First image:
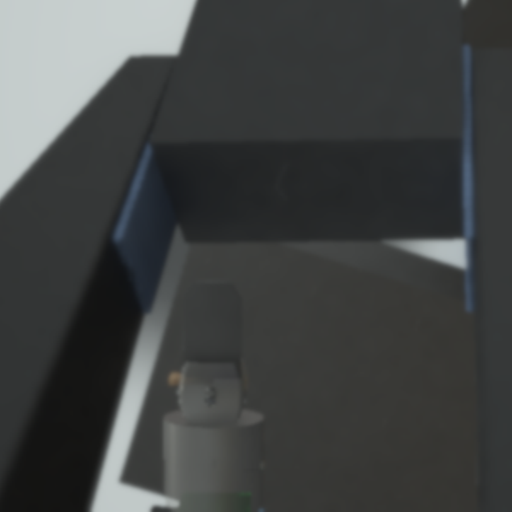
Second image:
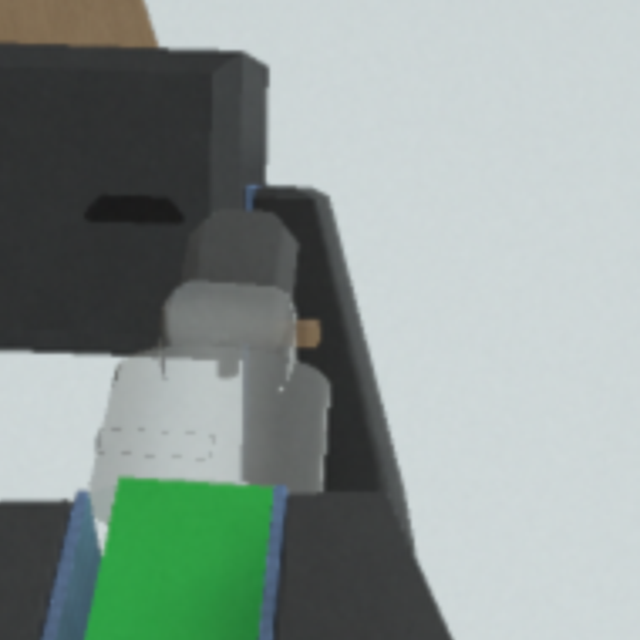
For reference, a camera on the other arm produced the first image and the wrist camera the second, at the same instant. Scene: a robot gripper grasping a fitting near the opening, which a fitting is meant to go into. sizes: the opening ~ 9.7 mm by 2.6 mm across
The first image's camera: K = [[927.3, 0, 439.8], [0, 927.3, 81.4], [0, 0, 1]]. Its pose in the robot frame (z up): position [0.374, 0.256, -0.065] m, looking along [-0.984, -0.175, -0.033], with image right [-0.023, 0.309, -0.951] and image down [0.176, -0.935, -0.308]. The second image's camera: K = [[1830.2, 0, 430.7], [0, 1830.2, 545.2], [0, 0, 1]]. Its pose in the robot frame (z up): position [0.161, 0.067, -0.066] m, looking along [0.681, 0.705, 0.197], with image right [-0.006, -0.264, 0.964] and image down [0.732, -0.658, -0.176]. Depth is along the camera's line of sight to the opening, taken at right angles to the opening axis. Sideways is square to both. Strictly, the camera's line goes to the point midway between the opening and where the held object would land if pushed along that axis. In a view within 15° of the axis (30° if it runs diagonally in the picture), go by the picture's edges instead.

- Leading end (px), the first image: (212, 281)
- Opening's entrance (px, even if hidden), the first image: (285, 165)
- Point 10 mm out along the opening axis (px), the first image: (296, 213)
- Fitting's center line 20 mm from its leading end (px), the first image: (213, 401)
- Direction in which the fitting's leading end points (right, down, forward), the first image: [0.05, -0.97, -0.22]
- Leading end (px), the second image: (246, 216)
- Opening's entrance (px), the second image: (134, 209)
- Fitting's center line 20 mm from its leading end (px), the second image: (225, 356)
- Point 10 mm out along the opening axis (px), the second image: (110, 208)
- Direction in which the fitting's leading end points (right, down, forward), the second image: [0.00, -0.65, 0.76]
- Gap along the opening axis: 25.4 mm
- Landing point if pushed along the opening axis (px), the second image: (288, 217)
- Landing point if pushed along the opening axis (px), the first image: (173, 168)
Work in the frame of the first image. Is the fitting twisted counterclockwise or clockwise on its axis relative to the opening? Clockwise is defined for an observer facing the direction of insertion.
Clockwise
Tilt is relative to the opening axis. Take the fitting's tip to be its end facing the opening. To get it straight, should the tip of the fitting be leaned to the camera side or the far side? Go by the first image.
Lean it 28° to the camera side.
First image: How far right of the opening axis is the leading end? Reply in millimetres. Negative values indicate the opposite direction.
-13.9
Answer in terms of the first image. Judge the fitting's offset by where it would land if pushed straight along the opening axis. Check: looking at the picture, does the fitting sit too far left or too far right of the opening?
Too far left
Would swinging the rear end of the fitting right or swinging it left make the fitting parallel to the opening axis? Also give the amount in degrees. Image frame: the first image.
15° right
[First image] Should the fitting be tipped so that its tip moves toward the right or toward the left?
Its tip should move toward the left.
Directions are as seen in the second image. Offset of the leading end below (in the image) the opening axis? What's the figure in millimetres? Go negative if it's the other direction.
0.8
